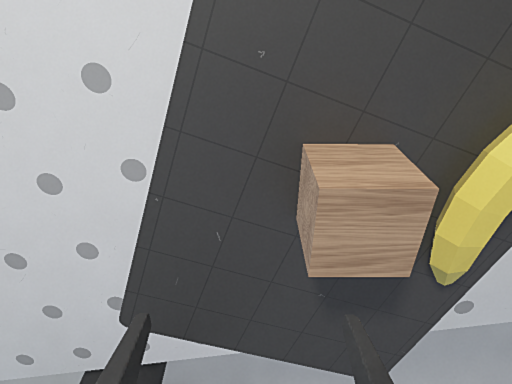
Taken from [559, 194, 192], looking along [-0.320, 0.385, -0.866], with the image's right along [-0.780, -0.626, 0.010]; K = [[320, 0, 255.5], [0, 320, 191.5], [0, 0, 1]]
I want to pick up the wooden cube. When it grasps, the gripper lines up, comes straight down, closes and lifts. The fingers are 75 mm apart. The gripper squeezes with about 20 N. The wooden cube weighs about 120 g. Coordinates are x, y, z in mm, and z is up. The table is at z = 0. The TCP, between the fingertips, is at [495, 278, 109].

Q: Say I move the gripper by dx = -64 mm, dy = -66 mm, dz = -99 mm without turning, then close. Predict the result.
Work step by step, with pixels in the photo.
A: Open fingertips: [333, 175] and [449, 177]
Their height above the table: 9 mm
Way in: a finger hits the wooden cube at [355, 213].
Answer: A finger hits the wooden cube on the way in.

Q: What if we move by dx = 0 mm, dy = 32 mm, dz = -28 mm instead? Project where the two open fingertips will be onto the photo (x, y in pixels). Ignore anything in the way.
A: [133, 306] and [283, 307]

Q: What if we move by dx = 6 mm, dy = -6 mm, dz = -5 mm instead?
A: [149, 294] and [341, 296]

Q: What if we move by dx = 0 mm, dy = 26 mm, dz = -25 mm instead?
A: [137, 303] and [291, 305]

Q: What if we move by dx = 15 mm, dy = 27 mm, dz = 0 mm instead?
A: [84, 339] and [269, 340]

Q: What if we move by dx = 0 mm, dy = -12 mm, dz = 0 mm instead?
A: [166, 302] and [367, 303]

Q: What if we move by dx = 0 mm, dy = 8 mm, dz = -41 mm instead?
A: [164, 259] and [311, 261]

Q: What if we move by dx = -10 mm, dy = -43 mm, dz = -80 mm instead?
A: [243, 166] and [375, 168]
